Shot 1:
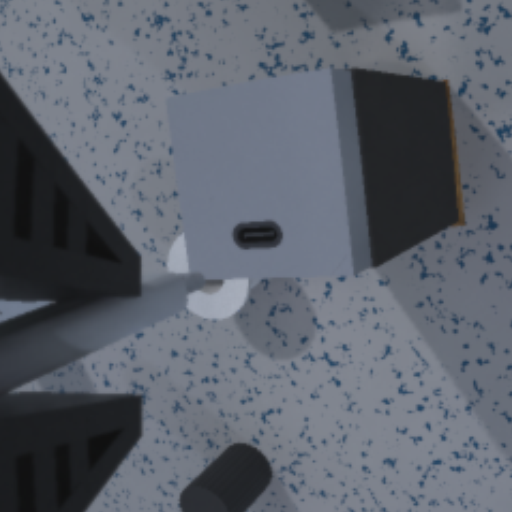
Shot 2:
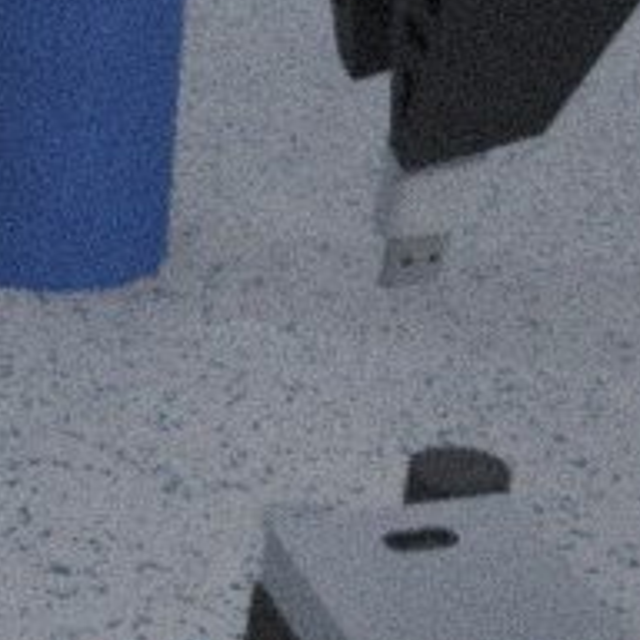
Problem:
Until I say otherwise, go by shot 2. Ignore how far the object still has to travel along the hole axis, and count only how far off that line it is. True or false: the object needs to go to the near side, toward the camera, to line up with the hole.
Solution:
False
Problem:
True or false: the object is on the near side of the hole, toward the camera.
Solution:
True
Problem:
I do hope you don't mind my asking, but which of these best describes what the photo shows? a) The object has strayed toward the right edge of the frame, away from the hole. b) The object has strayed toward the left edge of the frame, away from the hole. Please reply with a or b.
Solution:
b
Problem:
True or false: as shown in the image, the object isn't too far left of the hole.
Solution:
False
